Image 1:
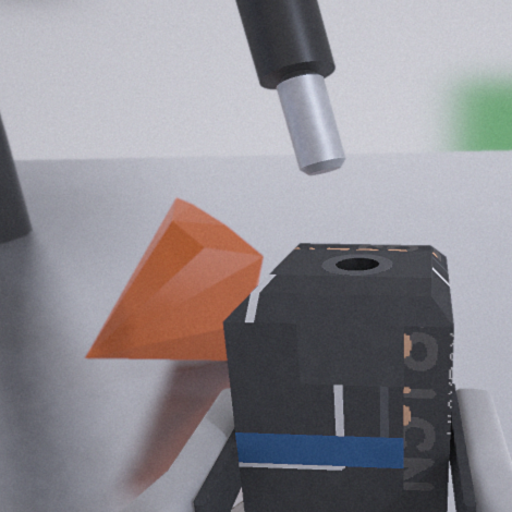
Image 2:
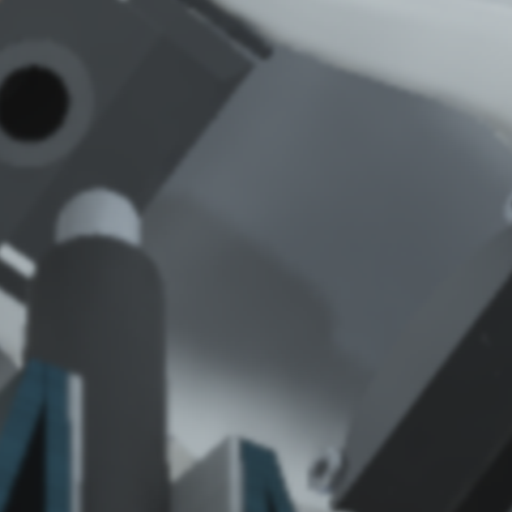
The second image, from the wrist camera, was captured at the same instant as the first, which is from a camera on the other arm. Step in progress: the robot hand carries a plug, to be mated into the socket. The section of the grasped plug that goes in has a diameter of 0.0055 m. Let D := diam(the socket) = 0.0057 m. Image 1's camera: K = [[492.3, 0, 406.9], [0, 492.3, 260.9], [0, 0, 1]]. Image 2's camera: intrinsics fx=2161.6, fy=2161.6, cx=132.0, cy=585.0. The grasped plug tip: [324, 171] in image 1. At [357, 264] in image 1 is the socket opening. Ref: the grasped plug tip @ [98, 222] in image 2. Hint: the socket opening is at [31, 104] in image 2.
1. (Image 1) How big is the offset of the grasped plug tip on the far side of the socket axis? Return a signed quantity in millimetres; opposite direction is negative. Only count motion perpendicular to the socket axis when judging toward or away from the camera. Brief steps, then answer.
Image 1: leading end at [324, 171], socket at [357, 264]
Image 2: leading end at [98, 222], socket at [31, 104]
Let g be the gap along the axis, d the offset away from image 1's camera, and s the offset to the right in image 1
s ≈ -3.6 mm
In image 1 it looks 10.9 mm out along the axis: 0.95 g + 0.3 d + 0.01 s = 10.9
In image 2 it looks 8.7 mm out along the axis: 0.38 g - 0.88 d - 0.29 s = 8.7
Solving: g = 12.5 mm, d = -3.3 mm
So: -3.3

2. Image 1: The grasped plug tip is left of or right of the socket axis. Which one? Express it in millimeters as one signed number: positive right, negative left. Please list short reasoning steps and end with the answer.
Leading end at [324, 171], socket at [357, 264]
Gap along the axis ≈ 12.5 mm
Pushed straight in, it lands at [329, 273]
Its miss has a component of 28.6 px left
Scale that way ≈ 7.94 px/mm
Offset = 28.6 / 7.94 = 3.6 mm
So: -3.6

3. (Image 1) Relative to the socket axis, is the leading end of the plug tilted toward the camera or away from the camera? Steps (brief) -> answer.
If it were straight, the plug would be seen about 83° from end-on
It's seen about 96° from end-on
Its rear end leans 96 - 83 = 13° away from the camera, so its leading end points toward the camera
So: toward

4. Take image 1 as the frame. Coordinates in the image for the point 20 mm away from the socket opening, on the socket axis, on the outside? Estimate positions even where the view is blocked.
[353, 103]

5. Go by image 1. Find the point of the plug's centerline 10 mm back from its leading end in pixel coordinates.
[300, 85]

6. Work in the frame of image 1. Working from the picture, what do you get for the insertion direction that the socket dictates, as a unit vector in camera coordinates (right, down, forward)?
[-0.01, 0.96, 0.30]

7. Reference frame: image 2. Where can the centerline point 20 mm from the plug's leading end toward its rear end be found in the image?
[94, 364]

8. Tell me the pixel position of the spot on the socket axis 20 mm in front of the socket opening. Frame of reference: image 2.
[116, 190]

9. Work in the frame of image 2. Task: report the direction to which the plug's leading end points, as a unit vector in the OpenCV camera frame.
[0.00, -0.57, 0.82]

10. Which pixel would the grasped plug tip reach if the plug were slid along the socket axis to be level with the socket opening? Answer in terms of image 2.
[48, 167]
